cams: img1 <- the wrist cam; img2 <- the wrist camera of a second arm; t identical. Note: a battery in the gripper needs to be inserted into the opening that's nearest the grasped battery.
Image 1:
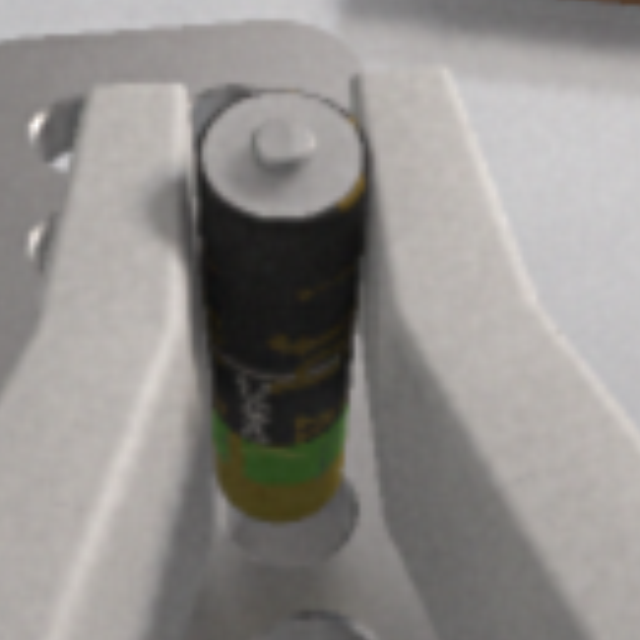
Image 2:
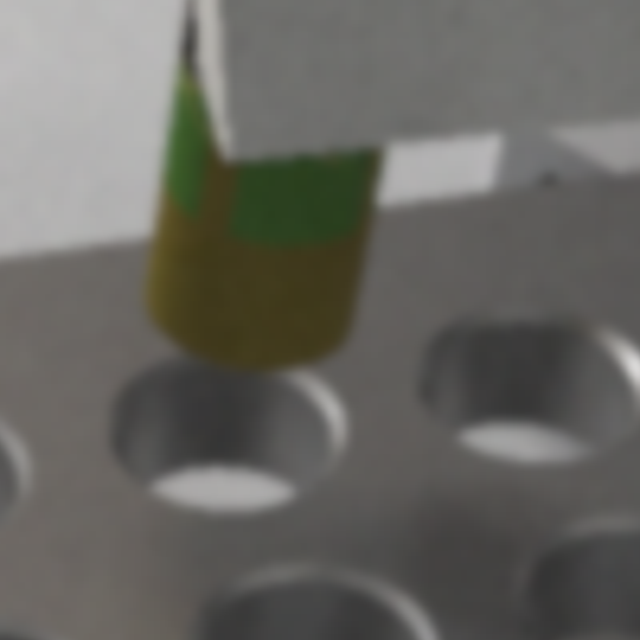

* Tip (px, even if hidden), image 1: x=278, y=469
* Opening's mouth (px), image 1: x=288, y=509
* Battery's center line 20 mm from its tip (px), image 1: x=279, y=353
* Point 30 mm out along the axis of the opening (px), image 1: x=279, y=307
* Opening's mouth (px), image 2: x=226, y=427
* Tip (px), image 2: x=248, y=311
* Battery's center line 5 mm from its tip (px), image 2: x=261, y=230
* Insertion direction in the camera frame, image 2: [-0.03, 0.75, 0.66]
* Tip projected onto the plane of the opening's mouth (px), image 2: x=241, y=435
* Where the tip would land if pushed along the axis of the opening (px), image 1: x=281, y=515
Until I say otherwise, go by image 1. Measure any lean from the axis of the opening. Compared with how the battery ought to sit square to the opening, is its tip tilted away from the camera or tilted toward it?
Away from the camera
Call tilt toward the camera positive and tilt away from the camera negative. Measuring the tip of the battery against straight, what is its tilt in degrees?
-6°
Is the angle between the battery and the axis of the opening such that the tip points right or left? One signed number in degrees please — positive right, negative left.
-1
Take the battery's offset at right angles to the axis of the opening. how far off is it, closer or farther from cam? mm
closer, 0.7 mm
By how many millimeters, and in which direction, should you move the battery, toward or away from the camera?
0.7 mm away from the camera
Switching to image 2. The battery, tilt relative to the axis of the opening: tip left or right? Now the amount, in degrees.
5° left
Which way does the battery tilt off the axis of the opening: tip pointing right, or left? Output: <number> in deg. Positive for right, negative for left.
-5
